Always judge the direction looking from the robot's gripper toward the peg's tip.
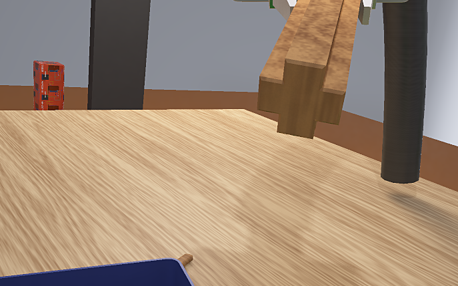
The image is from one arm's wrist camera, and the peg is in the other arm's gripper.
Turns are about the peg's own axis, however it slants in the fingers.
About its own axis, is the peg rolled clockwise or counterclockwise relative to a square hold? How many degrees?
5.3 degrees counterclockwise
